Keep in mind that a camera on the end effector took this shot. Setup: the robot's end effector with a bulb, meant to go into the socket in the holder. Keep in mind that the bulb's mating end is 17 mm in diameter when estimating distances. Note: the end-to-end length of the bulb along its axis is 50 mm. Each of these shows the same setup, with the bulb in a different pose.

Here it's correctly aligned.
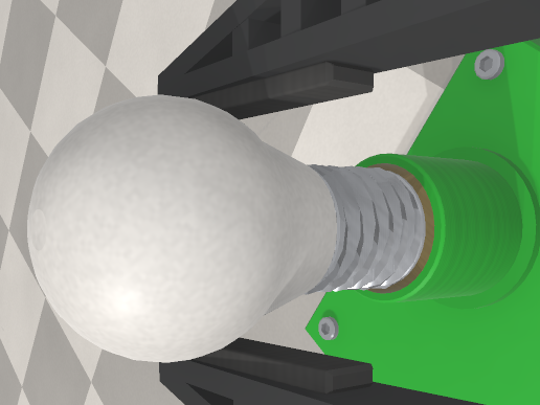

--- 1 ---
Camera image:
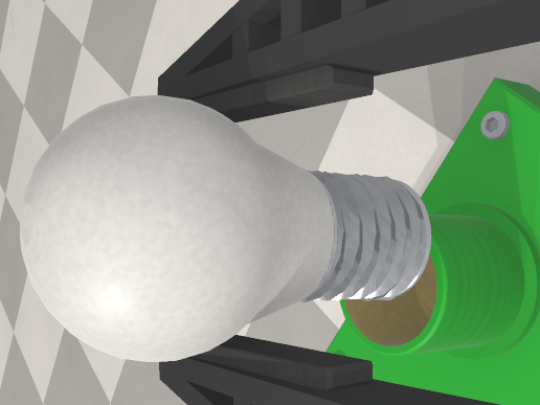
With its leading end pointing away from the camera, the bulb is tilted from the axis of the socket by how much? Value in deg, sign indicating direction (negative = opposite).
-2
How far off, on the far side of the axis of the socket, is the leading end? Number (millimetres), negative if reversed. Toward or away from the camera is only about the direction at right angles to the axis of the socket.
-4.8
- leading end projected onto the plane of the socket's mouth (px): (410, 239)

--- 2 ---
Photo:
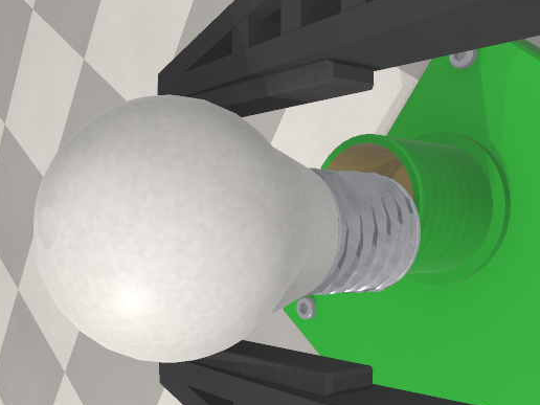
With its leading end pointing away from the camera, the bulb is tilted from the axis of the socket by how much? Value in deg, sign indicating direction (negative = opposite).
0
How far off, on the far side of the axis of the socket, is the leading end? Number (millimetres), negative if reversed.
-4.2
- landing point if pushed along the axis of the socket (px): (382, 232)

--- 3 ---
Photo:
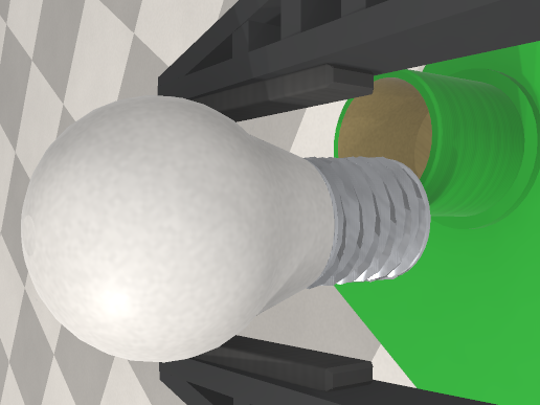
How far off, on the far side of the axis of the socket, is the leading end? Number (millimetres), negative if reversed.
-4.7
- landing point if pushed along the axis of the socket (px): (399, 218)

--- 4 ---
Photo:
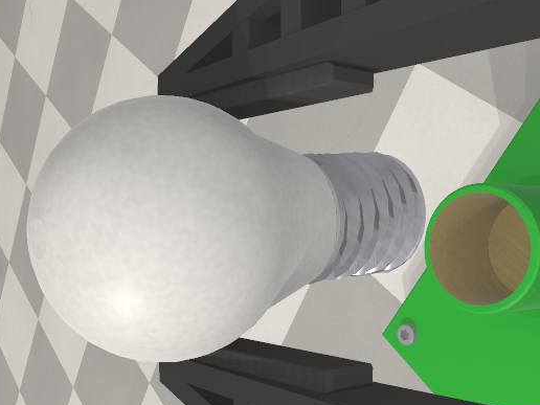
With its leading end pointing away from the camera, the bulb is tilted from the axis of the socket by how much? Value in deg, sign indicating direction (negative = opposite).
0
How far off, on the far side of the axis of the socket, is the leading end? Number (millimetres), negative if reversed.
-0.7
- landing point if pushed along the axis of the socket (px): (480, 214)

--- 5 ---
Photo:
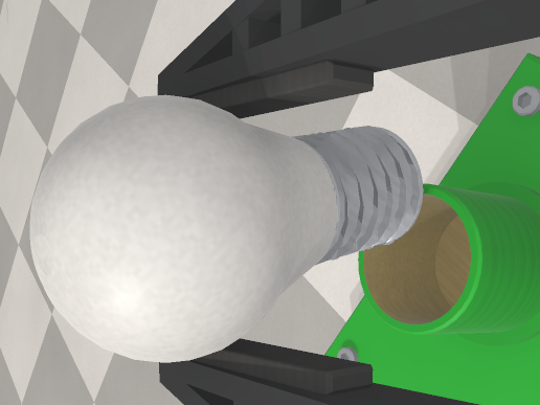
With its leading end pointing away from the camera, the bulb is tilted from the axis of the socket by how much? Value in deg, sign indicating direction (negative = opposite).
2
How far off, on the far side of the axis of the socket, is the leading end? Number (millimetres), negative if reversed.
4.8
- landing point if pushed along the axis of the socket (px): (394, 188)

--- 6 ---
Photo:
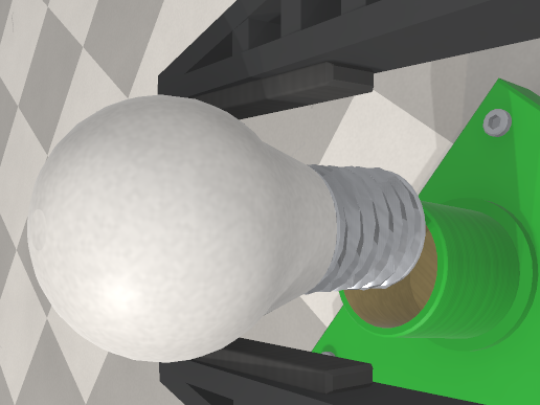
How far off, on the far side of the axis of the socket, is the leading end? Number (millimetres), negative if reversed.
-3.0
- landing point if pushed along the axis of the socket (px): (406, 232)
